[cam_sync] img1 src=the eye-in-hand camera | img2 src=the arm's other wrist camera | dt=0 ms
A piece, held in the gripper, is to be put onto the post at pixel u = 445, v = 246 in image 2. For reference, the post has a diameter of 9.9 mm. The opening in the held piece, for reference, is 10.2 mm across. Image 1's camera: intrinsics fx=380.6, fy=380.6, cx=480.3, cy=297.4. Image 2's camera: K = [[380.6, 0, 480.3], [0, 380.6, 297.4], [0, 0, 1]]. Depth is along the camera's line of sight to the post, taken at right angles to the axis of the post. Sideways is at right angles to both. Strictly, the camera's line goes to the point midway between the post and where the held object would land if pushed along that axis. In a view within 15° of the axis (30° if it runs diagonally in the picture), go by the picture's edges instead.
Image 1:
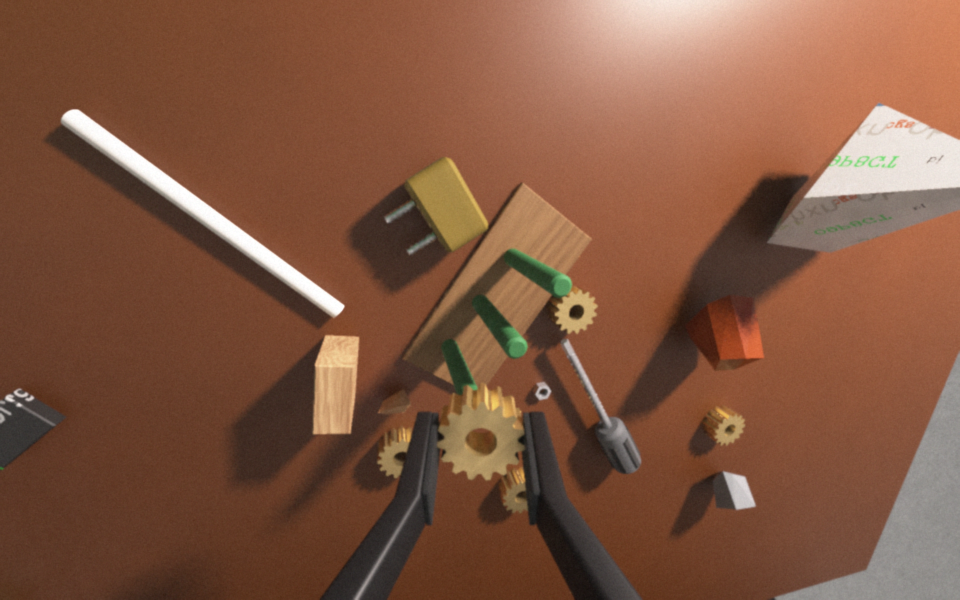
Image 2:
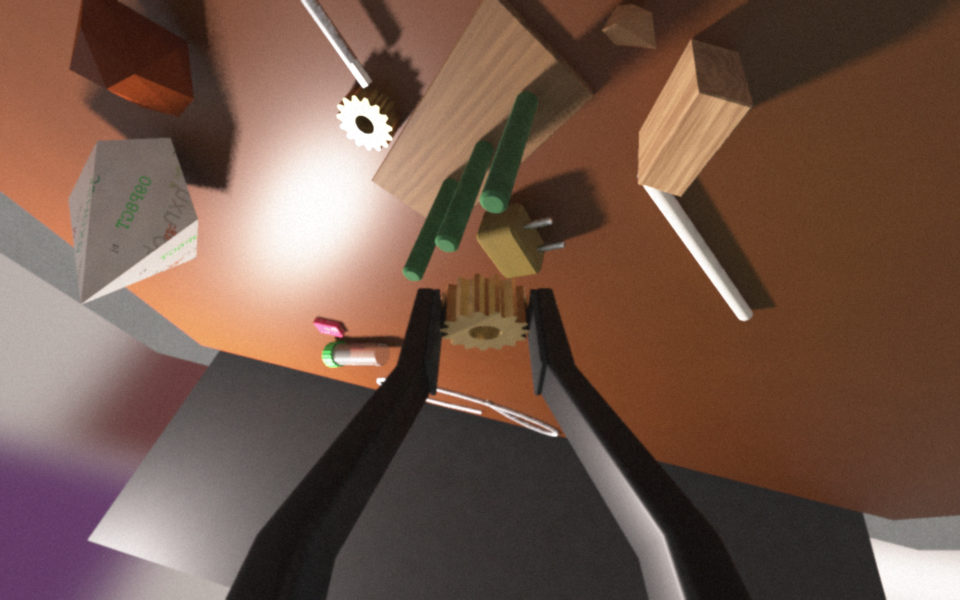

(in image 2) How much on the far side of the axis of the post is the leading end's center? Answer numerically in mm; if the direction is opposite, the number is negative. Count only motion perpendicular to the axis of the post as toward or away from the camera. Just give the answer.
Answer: -16
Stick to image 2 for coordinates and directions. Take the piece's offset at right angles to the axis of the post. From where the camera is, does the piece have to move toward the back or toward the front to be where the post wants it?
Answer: back
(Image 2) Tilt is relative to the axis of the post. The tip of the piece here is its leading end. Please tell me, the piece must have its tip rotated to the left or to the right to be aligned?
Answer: To the right.
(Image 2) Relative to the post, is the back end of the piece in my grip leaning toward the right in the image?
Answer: Yes
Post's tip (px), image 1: (517, 349)
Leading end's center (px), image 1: (480, 419)
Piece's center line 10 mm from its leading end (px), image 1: (480, 437)
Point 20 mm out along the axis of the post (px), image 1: (535, 372)
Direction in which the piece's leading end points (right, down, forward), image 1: [0.00, -0.24, 0.97]
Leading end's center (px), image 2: (484, 297)
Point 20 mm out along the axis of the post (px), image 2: (430, 285)
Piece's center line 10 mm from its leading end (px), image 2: (484, 324)
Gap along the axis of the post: 28 mm
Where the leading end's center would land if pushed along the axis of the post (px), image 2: (502, 236)
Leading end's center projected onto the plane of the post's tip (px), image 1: (464, 380)
